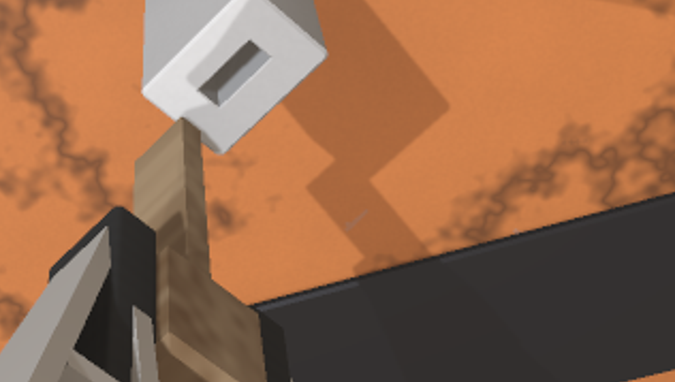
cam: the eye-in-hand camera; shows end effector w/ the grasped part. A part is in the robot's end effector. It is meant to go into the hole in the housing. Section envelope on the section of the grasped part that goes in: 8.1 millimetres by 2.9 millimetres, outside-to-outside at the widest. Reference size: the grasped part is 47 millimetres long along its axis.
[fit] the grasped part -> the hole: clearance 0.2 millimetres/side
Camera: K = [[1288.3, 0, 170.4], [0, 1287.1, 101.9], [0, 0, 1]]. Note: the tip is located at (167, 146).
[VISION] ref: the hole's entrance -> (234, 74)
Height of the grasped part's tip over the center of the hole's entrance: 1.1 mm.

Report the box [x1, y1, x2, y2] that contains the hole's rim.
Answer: [198, 40, 271, 108]
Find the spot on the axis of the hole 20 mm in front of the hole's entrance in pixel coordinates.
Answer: (244, 163)
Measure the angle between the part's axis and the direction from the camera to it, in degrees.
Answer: 29
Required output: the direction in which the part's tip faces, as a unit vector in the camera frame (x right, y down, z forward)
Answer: [-0.01, -0.45, 0.89]
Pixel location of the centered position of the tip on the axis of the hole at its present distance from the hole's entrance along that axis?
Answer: (234, 79)
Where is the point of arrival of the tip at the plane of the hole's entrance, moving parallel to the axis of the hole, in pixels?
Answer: (167, 141)
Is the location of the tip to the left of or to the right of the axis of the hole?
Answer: Left
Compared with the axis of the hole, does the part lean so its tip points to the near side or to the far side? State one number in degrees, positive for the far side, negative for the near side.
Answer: 0
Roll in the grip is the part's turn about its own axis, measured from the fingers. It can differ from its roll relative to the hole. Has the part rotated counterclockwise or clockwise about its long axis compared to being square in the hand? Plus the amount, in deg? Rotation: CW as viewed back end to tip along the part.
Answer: 0°
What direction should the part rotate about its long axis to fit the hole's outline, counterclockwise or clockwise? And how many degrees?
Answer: 0°
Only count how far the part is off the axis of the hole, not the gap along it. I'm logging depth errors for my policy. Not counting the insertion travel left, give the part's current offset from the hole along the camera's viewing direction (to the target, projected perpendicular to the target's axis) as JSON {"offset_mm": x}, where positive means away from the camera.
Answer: {"offset_mm": 8.2}
